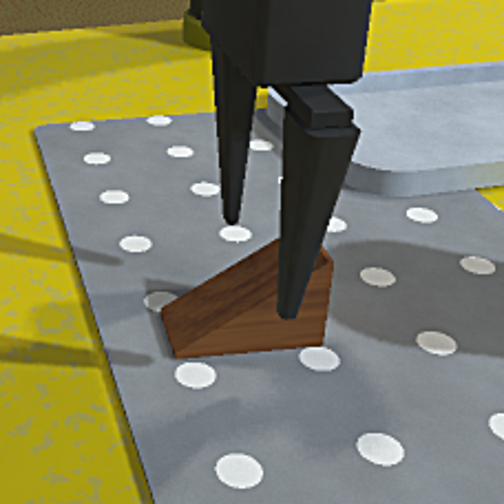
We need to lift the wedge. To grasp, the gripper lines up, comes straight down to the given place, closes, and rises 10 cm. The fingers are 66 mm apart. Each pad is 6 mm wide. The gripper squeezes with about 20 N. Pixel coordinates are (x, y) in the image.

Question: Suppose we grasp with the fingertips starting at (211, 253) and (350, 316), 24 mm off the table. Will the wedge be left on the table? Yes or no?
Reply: Yes
